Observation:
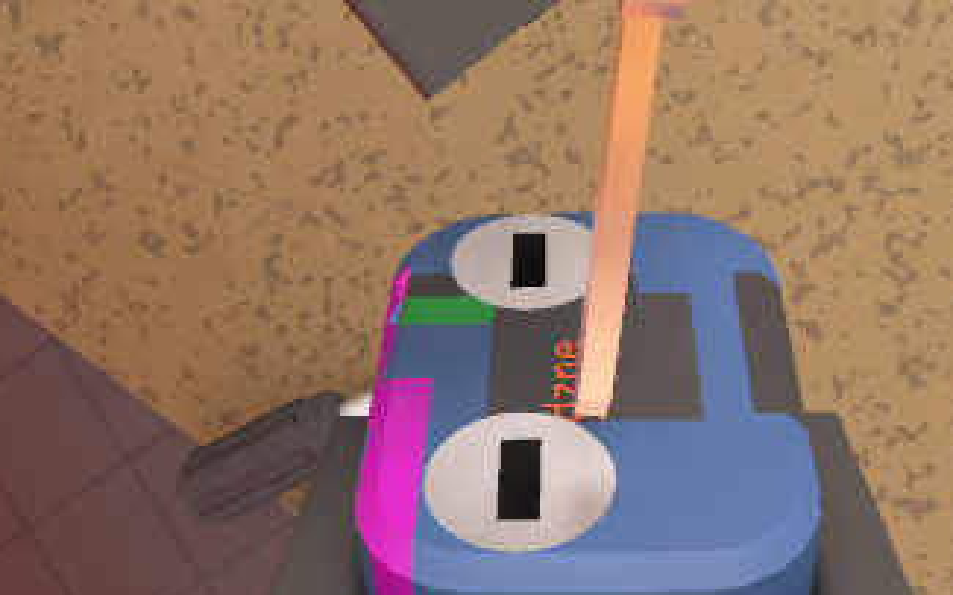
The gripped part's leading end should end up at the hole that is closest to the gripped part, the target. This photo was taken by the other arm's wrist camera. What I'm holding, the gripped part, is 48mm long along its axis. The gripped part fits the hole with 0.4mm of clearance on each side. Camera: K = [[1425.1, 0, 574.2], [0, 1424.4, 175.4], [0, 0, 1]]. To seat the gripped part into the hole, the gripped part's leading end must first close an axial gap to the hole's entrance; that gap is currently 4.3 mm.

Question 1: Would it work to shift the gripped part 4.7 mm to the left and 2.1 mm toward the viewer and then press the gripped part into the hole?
No. Tilt the gripped part's rear end 7° to the left and 7° toward the viewer, pivoting on its tip. Then make that move, and guide it straight in.
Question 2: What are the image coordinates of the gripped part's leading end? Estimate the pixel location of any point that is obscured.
[588, 406]
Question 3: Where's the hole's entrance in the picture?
[519, 478]
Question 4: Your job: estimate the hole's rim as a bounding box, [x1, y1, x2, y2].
[496, 439, 541, 521]
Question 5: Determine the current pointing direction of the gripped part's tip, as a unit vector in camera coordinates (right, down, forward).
[-0.10, 0.89, 0.45]
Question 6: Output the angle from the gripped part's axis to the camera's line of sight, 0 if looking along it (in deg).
54
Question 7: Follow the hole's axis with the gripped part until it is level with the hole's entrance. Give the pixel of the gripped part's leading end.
[589, 454]
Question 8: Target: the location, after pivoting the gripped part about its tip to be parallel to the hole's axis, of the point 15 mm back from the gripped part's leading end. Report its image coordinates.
[587, 221]
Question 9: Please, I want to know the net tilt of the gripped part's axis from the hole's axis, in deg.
9
